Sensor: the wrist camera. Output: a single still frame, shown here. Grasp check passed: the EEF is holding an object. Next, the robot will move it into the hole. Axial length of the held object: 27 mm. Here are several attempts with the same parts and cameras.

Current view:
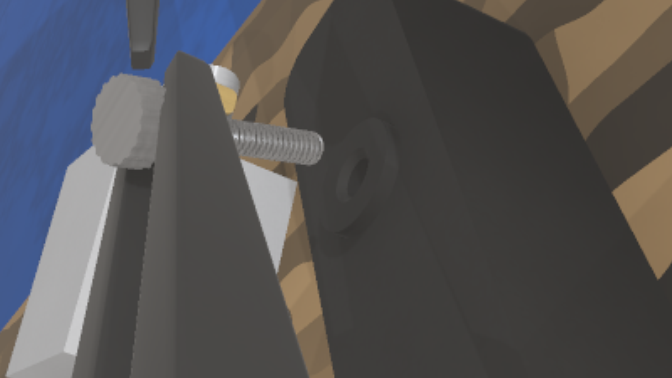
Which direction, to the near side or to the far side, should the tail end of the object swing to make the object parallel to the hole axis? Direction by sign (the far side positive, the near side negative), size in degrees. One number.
20
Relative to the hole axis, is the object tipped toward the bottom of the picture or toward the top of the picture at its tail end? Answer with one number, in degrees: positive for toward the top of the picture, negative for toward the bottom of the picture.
-11
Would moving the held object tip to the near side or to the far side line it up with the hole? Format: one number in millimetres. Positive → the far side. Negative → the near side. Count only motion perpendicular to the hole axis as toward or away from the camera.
-1.6

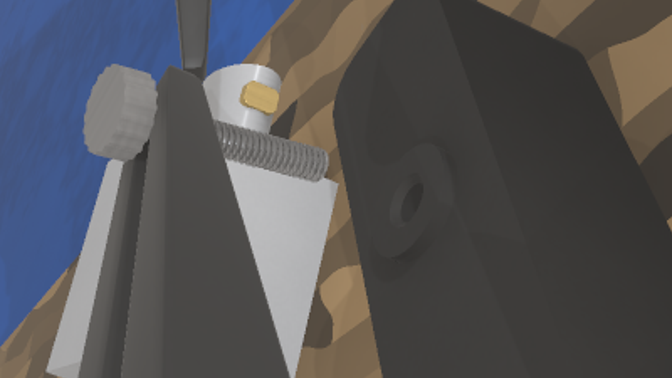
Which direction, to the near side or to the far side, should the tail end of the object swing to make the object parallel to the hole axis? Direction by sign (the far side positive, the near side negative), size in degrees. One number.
11
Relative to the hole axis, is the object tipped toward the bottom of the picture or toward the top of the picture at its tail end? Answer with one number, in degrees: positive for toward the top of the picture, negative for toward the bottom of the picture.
-7
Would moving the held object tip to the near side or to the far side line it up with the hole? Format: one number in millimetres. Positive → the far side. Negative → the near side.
0.3

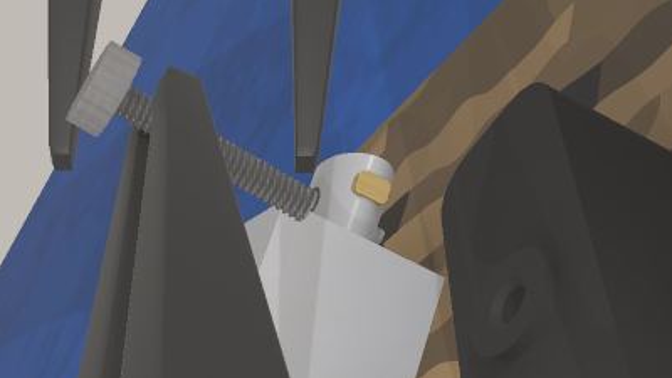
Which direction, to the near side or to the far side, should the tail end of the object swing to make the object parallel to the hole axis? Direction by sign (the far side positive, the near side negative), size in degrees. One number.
-2
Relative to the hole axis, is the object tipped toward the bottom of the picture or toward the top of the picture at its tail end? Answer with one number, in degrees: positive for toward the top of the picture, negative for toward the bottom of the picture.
4
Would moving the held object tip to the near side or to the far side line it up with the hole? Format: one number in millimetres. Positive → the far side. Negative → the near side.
6.4

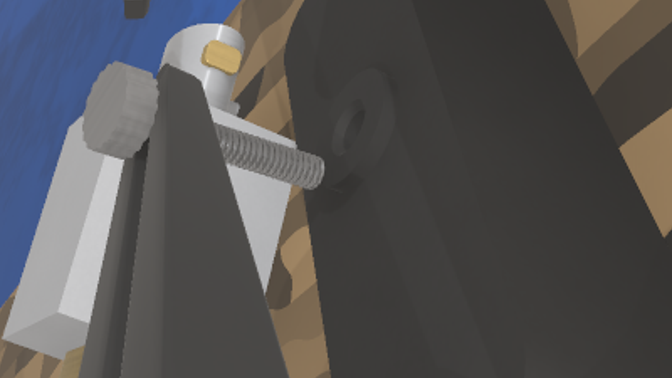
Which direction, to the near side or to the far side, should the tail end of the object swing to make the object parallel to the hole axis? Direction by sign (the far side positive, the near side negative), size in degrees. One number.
12
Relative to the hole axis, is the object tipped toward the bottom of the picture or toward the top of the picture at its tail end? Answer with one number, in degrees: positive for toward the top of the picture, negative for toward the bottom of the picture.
-4
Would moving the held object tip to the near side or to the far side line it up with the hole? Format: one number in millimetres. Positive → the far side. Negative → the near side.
-2.2

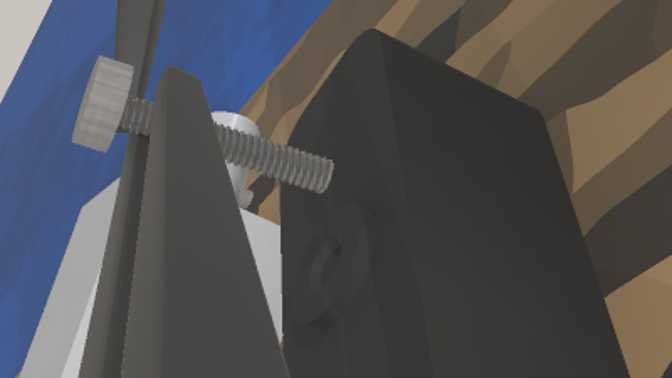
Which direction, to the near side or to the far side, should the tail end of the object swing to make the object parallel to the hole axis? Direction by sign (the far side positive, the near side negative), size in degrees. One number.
-4
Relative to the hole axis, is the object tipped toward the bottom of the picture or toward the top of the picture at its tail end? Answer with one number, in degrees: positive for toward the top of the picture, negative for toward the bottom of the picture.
-7

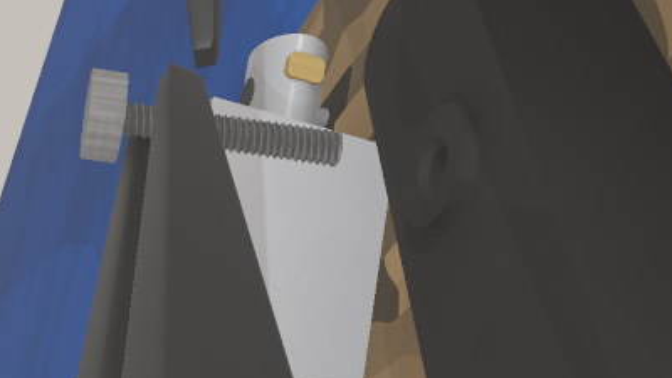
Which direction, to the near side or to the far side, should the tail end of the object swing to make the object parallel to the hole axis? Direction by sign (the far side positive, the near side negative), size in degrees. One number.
-4
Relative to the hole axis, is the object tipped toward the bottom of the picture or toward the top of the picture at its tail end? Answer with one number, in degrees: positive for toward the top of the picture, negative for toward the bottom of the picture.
-7
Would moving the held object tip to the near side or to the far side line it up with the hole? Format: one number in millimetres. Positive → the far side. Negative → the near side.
-1.0

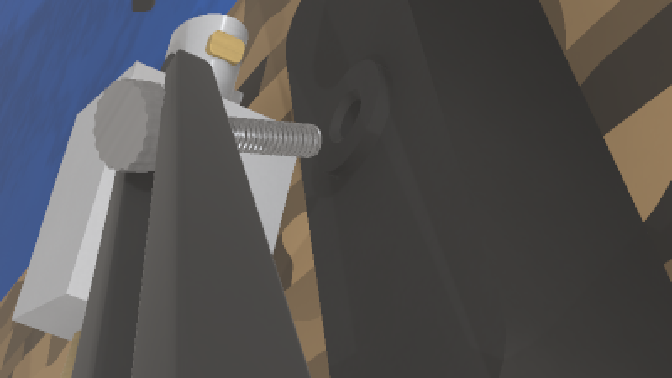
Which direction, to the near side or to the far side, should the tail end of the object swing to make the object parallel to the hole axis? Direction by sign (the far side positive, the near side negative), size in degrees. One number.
24
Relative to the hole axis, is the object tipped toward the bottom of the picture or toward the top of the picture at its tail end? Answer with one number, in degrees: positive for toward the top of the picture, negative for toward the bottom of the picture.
-13

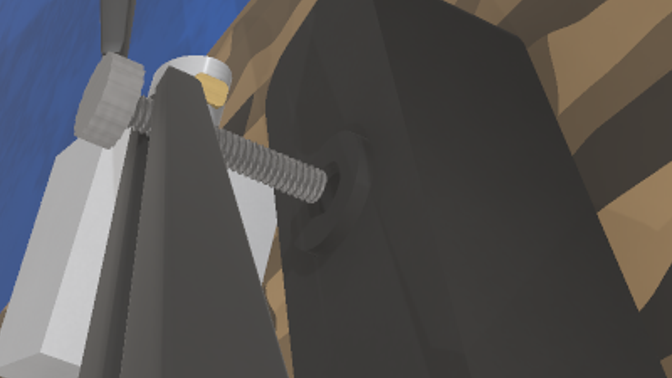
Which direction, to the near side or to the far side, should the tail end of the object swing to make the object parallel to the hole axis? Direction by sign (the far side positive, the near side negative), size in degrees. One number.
0
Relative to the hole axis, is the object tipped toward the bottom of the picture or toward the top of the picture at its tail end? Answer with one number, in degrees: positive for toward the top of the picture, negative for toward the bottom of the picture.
0
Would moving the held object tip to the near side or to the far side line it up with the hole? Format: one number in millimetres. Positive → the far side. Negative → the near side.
0.0
